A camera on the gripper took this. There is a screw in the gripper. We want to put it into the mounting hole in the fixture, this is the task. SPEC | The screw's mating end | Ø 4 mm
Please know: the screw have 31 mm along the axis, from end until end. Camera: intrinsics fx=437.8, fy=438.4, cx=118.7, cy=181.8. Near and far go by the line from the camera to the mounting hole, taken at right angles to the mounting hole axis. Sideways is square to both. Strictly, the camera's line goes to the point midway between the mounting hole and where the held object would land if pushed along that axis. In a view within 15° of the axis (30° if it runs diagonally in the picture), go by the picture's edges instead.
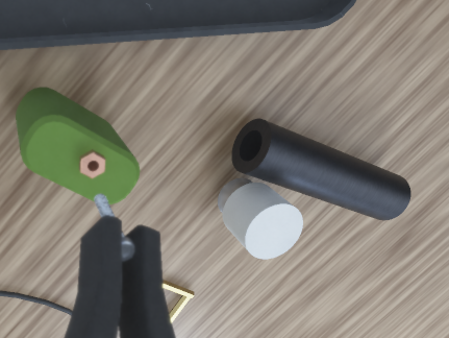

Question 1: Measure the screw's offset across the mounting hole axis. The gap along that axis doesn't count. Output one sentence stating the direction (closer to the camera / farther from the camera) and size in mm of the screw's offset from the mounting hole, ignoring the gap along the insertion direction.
The screw is 3 mm farther from the camera.

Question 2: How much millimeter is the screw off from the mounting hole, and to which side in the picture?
3 mm to the left
